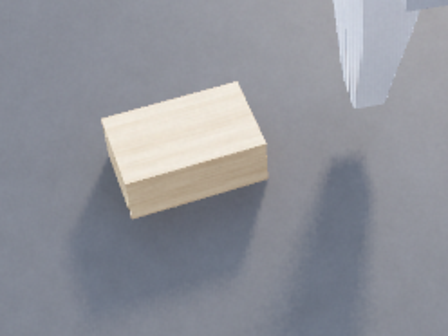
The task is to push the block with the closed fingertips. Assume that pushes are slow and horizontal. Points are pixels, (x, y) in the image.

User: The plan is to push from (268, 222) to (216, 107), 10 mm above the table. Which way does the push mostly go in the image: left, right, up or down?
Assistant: up

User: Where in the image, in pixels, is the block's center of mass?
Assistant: (185, 149)

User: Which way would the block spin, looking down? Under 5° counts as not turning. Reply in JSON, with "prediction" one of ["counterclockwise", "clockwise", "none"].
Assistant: {"prediction": "counterclockwise"}
